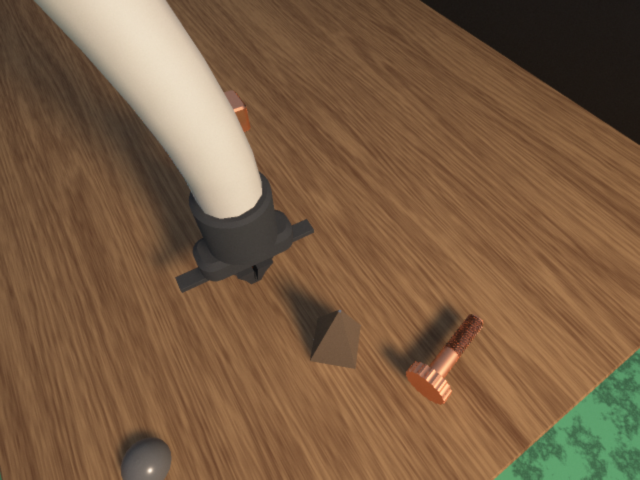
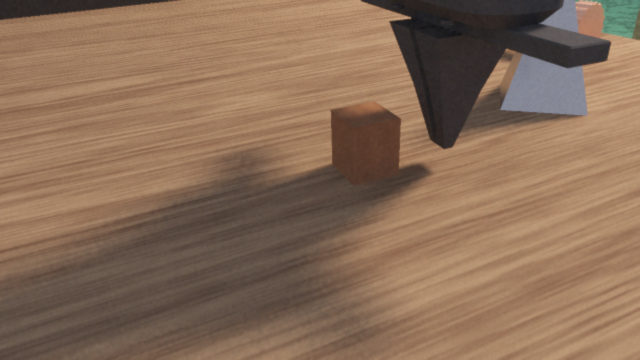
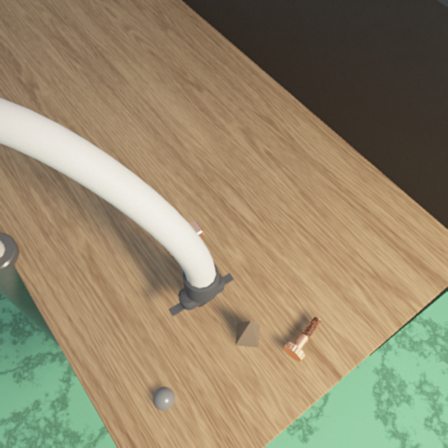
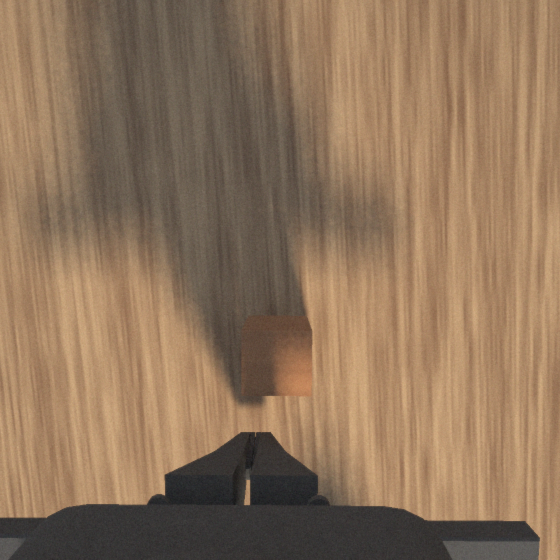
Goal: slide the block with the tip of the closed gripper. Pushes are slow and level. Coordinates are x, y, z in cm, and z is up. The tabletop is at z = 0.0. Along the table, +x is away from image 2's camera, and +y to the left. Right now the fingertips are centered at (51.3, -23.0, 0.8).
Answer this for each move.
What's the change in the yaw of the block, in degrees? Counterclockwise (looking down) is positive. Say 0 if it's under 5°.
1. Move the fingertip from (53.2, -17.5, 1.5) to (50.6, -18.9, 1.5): 31
